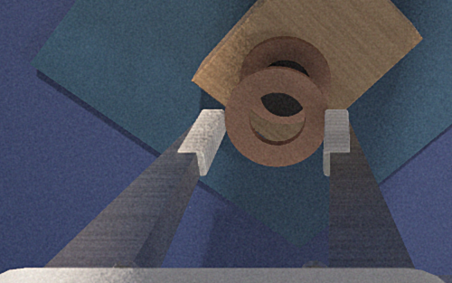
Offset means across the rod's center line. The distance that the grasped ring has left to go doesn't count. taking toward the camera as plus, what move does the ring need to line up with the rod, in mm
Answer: +4.2 mm

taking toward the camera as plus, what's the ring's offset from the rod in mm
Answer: -4.2 mm

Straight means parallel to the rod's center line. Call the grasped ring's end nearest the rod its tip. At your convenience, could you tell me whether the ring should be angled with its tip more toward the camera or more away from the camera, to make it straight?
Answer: Toward

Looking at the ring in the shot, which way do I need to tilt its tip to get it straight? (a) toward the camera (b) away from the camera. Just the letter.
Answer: a

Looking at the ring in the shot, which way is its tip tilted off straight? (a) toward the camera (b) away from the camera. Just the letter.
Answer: b

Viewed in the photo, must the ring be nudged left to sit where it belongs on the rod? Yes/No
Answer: No
